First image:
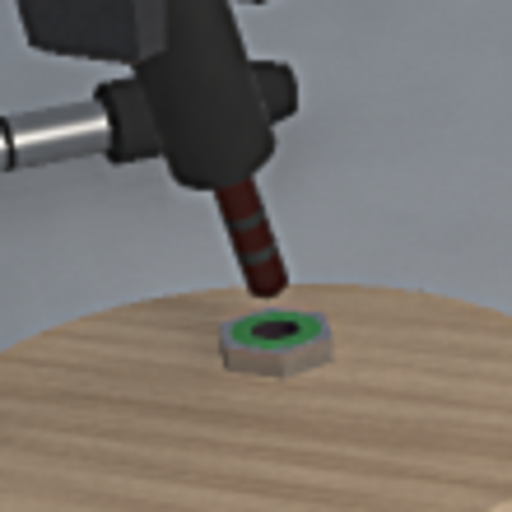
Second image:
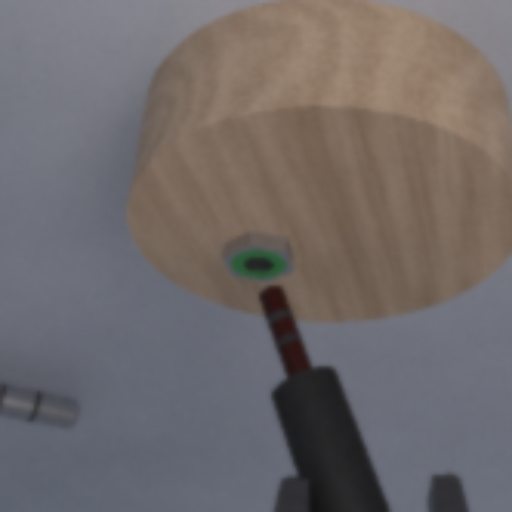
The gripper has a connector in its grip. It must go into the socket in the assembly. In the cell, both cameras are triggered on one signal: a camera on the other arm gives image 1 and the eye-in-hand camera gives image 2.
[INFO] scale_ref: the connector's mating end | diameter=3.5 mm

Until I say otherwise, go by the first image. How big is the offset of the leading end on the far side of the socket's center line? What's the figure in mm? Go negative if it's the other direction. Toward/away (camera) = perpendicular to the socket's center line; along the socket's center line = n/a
-2.1
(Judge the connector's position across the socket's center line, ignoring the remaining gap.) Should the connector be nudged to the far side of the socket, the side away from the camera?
Yes
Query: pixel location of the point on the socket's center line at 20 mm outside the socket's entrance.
(260, 97)
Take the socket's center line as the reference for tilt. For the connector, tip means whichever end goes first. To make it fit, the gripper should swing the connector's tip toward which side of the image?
Left
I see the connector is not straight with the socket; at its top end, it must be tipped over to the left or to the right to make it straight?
It must be tipped to the right.
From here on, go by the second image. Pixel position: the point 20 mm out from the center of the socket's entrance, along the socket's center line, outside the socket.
(248, 406)
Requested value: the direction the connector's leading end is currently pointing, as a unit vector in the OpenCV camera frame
[-0.38, -0.74, 0.56]
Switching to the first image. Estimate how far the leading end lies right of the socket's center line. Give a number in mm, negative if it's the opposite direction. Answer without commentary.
-0.2
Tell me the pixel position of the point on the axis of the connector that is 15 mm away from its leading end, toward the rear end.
(218, 144)
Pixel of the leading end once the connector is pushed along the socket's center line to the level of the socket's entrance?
(273, 340)
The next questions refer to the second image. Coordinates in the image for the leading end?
(269, 290)
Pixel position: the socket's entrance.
(258, 264)
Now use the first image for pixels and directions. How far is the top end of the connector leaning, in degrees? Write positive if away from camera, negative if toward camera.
-16.7°
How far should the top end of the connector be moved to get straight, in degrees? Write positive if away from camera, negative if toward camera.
+16.7°
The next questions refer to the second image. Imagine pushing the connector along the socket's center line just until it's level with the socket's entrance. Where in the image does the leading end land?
(271, 260)
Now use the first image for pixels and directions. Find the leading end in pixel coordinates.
(270, 289)
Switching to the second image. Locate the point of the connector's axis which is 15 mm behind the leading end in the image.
(306, 391)
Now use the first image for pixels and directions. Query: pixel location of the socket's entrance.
(275, 330)
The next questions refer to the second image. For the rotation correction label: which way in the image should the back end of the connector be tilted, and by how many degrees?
Left, 20.8°
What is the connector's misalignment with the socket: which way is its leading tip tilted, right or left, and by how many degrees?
Left, 20.8 degrees
